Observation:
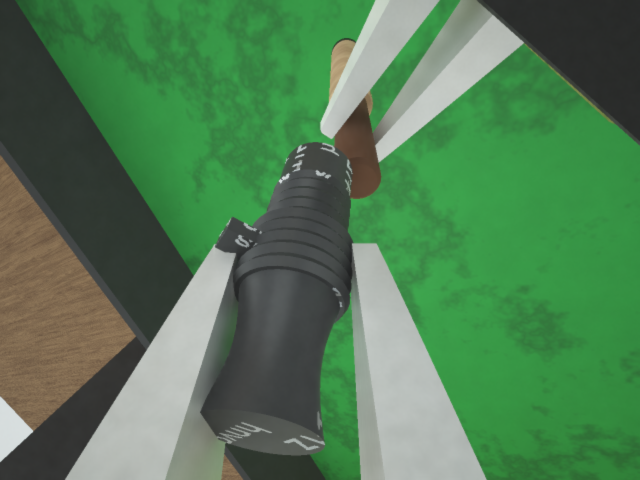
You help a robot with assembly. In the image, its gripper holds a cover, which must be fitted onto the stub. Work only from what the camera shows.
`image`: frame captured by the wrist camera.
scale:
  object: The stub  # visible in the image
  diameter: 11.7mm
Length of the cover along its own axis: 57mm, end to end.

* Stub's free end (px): (357, 181)
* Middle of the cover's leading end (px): (318, 171)
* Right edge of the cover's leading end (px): (352, 172)
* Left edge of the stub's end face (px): (338, 181)
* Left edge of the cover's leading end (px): (285, 170)
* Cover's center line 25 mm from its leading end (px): (300, 249)
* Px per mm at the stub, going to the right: 4.1
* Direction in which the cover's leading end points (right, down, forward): [0.14, -0.71, 0.69]
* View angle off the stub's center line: 29°
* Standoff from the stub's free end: 1.4 mm
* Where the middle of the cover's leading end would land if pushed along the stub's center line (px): (318, 168)
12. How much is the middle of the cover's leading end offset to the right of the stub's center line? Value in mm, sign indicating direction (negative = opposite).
-9.3
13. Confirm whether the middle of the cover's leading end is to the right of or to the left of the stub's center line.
Left
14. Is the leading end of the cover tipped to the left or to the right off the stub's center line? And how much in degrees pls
6° right
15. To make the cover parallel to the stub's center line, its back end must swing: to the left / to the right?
Right
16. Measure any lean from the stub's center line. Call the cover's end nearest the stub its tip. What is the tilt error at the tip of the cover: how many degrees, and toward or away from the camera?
8° toward the camera
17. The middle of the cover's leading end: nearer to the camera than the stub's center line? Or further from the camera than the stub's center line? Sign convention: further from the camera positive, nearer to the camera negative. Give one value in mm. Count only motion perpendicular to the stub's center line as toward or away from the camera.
-3.5
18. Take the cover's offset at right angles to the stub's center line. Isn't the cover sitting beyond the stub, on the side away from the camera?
No
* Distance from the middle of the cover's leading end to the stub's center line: 10.0 mm
